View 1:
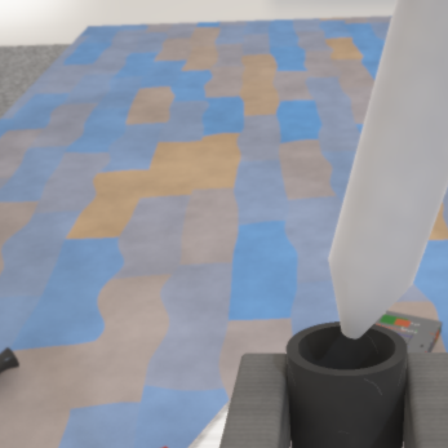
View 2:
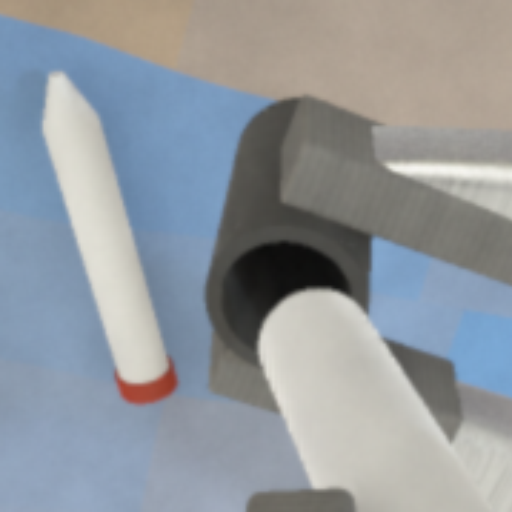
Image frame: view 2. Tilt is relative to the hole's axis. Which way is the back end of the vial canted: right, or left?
It's canted right.

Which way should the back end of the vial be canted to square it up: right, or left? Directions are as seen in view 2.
It should be canted left.

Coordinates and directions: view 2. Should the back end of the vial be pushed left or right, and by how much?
Left, 11°

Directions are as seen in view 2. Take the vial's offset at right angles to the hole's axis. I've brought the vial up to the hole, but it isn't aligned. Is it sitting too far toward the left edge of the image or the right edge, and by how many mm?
The right edge, 1.8 mm

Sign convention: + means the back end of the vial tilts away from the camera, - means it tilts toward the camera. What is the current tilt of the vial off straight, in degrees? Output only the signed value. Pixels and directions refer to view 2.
-12

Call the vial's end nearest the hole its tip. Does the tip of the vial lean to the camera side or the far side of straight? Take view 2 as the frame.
It leans to the far side, by 12°.

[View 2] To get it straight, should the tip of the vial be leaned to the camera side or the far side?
Lean it 12° to the camera side.
